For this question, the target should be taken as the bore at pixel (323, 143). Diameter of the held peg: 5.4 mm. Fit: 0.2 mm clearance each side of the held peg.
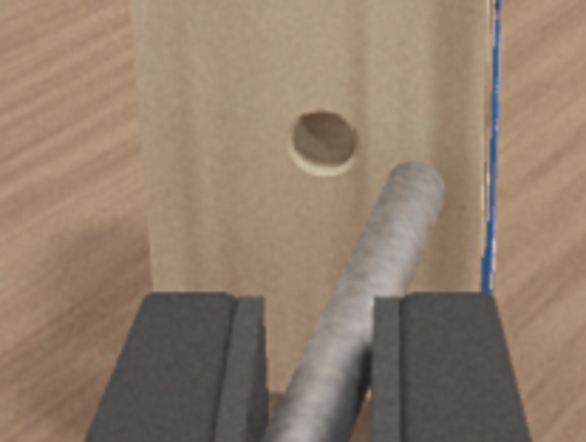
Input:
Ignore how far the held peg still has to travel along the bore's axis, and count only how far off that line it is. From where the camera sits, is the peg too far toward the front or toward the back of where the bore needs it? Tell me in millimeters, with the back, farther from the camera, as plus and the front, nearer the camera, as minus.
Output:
+1 mm
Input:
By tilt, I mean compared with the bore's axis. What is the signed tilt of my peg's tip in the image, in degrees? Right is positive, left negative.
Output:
7°
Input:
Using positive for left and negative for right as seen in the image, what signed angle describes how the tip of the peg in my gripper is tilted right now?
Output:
-7°
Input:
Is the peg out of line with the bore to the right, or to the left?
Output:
right
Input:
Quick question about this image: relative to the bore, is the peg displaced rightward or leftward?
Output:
It's displaced rightward.
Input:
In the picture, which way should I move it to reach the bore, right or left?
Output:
left
